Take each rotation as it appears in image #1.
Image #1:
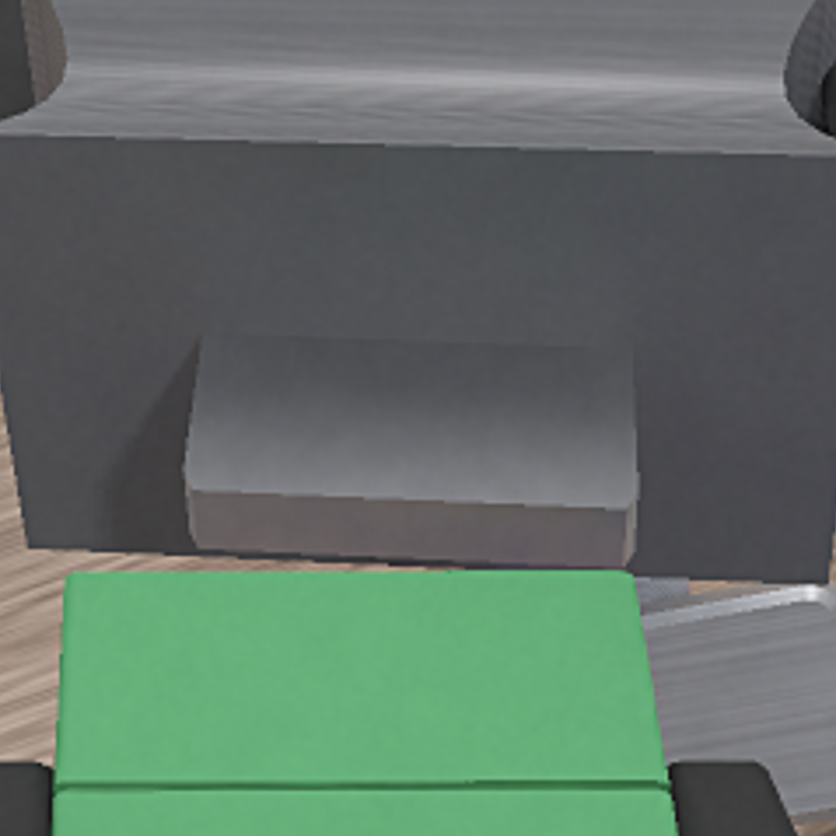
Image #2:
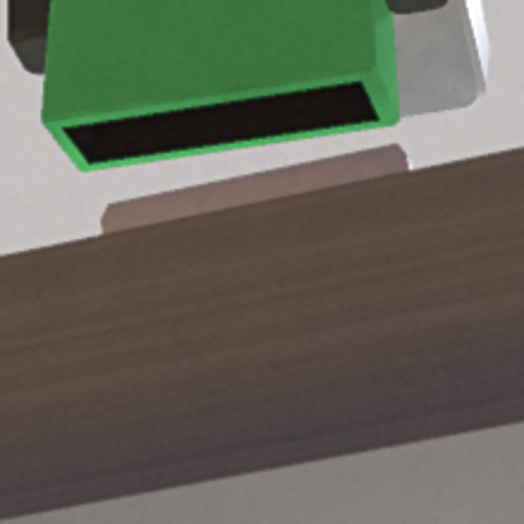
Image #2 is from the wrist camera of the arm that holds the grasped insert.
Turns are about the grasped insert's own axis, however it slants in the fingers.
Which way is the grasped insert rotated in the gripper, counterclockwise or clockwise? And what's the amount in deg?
Clockwise, 15°
